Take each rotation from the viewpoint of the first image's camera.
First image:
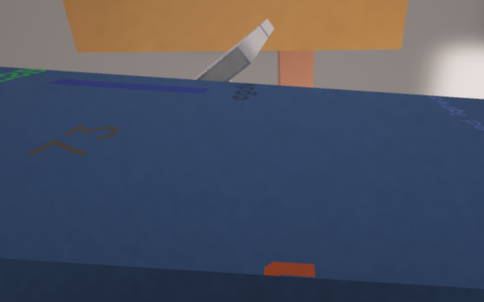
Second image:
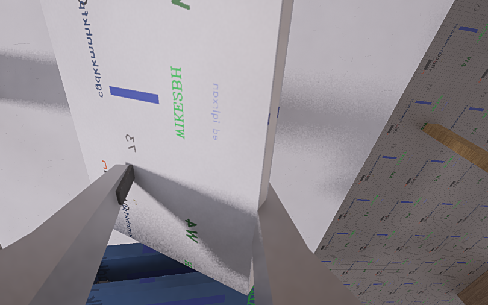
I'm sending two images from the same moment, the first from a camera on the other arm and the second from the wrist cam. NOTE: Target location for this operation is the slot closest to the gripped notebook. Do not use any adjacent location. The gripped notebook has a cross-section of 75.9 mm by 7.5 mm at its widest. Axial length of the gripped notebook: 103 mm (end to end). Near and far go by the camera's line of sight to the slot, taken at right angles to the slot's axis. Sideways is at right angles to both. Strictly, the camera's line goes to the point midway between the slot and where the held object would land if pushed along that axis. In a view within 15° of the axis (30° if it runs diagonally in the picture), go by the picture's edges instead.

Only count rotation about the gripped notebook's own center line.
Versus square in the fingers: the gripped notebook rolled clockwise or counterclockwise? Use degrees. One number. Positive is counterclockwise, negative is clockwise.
28

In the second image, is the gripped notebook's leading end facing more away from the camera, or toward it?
away

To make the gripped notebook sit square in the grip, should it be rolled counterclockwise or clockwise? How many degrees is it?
28° clockwise
